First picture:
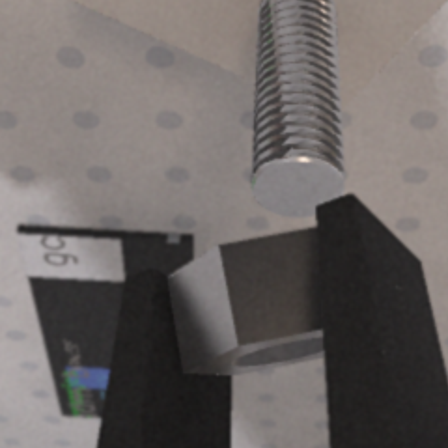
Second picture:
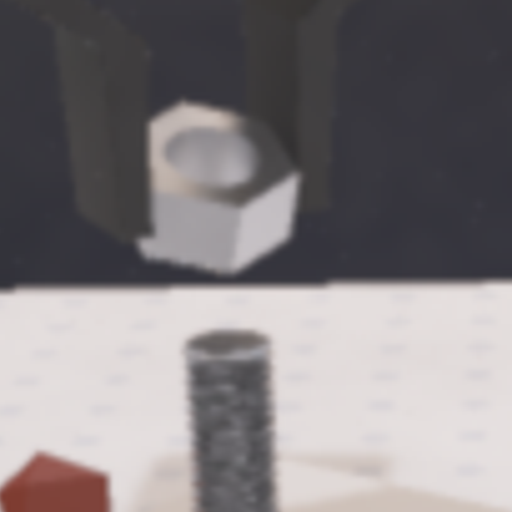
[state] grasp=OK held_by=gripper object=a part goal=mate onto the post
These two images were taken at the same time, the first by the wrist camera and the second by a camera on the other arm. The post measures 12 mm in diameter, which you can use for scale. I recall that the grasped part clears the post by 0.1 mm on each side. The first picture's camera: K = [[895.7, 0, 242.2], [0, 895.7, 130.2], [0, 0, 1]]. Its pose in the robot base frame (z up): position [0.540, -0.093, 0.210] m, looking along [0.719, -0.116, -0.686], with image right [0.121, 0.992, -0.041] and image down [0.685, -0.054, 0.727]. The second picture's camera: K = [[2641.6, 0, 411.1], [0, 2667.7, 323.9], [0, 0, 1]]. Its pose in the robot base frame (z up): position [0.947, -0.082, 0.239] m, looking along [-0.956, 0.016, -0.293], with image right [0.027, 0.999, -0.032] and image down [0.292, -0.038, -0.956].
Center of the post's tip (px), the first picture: (297, 190)
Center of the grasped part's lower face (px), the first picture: (268, 257)
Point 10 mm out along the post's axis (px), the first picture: (298, 257)
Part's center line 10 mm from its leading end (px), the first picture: (288, 349)
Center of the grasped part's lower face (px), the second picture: (202, 220)
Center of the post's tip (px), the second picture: (227, 341)
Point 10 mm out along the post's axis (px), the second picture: (223, 264)
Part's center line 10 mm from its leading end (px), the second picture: (211, 156)
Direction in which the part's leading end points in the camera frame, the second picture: [-0.17, 0.77, 0.62]
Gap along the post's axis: 14 mm
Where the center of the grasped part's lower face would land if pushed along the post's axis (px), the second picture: (208, 327)
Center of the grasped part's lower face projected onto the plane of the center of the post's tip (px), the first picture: (271, 158)
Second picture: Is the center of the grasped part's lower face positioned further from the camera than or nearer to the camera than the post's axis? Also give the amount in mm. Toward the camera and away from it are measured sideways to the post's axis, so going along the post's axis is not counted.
6 mm further
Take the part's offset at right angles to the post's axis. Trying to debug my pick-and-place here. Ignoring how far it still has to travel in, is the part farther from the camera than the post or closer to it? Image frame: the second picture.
Farther
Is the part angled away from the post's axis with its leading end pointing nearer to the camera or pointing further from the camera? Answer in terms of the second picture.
Further
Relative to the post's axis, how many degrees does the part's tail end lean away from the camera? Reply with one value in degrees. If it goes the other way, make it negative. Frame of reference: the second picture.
-23
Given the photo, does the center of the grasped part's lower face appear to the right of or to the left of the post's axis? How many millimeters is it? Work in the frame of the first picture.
3 mm left
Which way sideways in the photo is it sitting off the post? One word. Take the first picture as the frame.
left
